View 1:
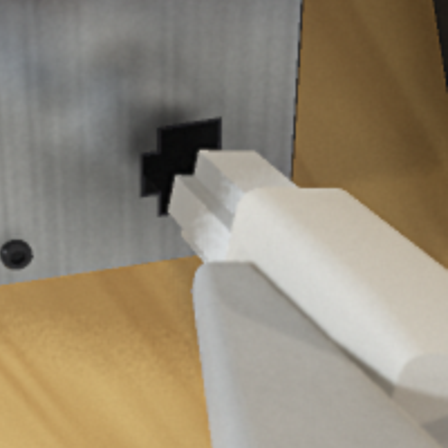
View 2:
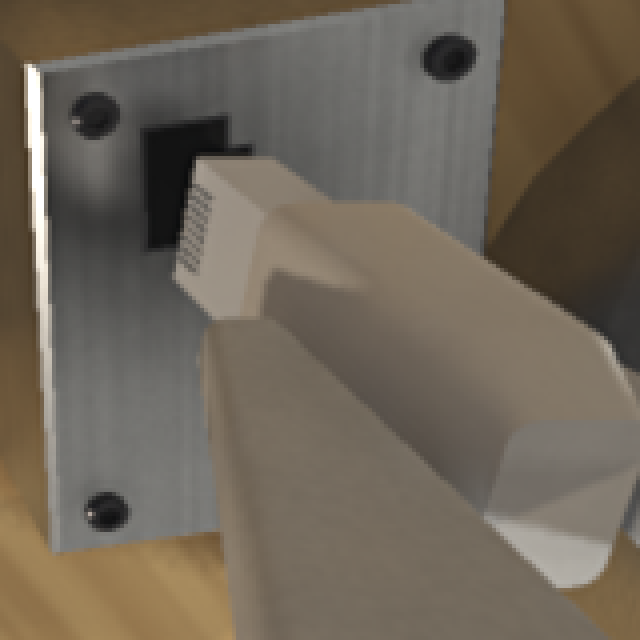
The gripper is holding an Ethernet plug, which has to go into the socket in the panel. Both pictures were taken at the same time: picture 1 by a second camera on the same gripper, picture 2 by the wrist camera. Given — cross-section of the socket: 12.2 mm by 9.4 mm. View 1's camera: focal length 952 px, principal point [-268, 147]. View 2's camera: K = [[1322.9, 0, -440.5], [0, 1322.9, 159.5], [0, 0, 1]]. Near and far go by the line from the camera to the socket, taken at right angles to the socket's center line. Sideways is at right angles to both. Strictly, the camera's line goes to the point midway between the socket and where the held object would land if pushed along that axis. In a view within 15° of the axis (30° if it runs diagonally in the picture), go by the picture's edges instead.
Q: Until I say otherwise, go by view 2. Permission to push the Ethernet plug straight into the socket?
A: No. Roll the Ethernet plug 10.2° counterclockwise, as seen from its rear end. Then guide it straight in.
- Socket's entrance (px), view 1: [188, 168]
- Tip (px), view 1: [216, 193]
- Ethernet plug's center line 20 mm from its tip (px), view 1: [302, 278]
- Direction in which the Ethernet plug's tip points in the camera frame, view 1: [0.02, -0.40, 0.92]
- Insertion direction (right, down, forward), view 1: [0.00, -0.40, 0.92]
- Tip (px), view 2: [221, 218]
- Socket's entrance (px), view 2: [185, 185]
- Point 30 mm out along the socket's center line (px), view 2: [365, 347]
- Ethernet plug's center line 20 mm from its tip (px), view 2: [351, 329]
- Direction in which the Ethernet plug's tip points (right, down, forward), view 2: [-0.02, -0.37, 0.93]
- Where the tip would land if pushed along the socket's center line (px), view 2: [184, 185]
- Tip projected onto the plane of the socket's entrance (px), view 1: [189, 167]

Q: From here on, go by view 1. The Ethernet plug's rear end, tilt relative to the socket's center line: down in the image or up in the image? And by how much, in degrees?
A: 0.9° down

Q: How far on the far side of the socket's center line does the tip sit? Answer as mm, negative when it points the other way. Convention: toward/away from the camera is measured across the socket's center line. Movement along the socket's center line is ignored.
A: 0
